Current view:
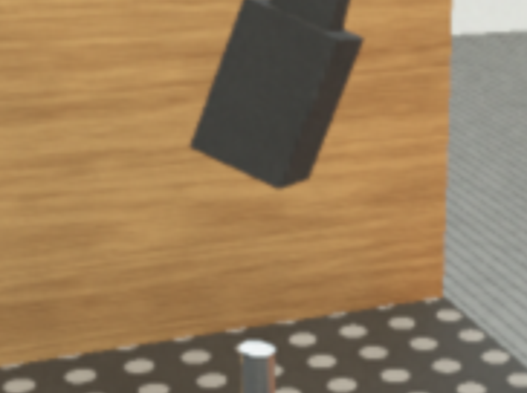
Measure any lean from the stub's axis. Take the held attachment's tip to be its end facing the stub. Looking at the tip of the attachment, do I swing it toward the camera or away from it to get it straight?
Away
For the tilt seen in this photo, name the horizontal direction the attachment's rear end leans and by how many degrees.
Right, 21°
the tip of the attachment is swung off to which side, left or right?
left
